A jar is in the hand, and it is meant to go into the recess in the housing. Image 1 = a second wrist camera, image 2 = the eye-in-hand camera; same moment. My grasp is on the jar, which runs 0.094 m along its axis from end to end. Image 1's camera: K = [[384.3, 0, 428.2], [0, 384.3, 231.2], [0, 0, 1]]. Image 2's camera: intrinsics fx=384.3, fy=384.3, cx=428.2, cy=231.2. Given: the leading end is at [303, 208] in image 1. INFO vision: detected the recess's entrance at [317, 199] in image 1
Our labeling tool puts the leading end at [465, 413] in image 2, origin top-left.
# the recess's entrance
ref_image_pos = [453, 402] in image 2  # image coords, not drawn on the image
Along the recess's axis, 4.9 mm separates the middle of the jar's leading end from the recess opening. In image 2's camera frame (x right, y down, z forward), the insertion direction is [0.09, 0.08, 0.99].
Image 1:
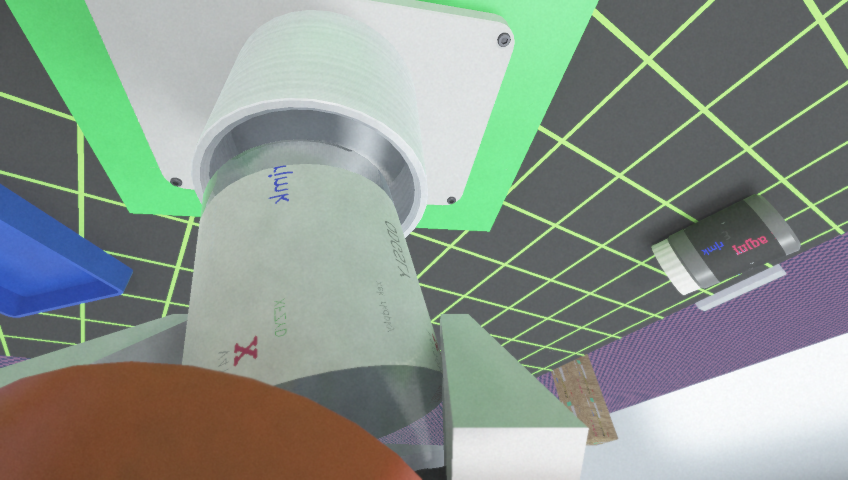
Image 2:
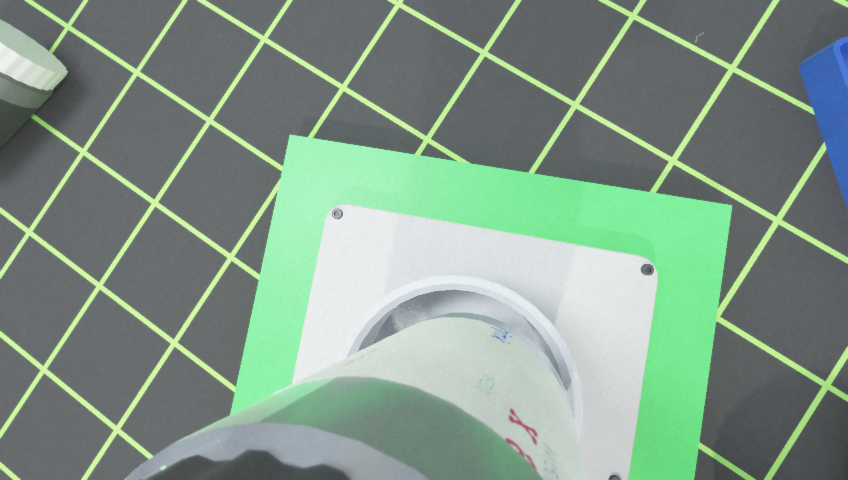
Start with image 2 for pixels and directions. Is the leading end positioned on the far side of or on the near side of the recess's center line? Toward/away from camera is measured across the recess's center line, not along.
Far side
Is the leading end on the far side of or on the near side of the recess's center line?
Far side
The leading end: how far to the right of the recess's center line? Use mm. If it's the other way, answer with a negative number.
+3.6
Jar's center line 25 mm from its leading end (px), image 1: [310, 272]
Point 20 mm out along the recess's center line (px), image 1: [311, 247]
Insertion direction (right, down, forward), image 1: [-0.09, -0.77, 0.63]
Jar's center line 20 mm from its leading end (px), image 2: [449, 446]
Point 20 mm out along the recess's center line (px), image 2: [451, 432]
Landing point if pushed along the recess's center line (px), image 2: [465, 406]
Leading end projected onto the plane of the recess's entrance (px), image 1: [305, 197]
